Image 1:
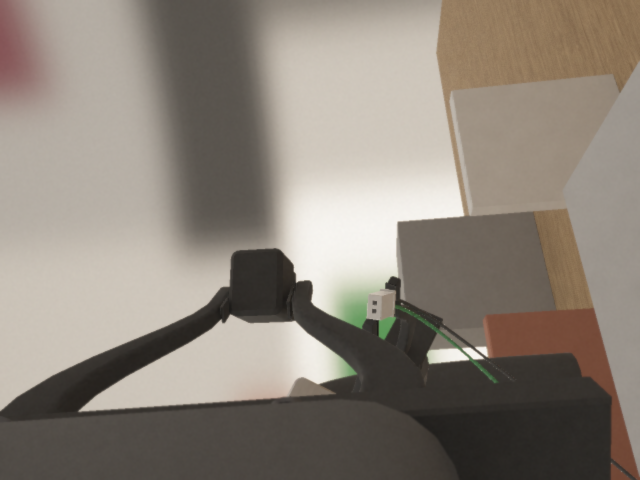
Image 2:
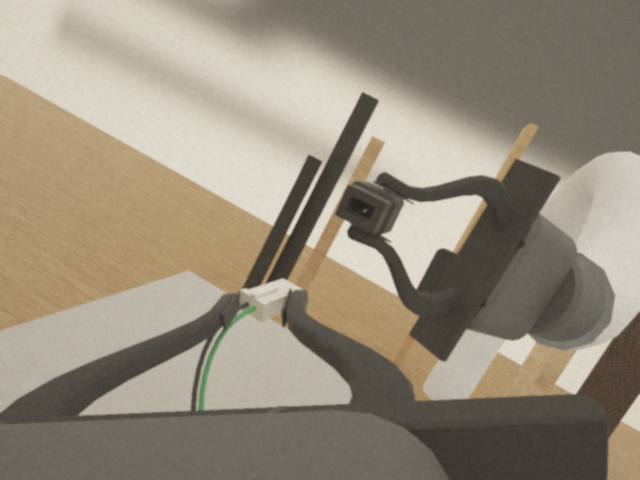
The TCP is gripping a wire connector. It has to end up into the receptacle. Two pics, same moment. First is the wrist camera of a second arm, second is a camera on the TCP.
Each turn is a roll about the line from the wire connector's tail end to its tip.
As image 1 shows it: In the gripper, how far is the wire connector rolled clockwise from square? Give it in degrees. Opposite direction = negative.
-16
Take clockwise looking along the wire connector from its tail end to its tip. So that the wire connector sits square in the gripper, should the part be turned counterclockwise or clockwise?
counterclockwise
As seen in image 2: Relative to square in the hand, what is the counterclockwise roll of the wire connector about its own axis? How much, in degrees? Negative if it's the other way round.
-16
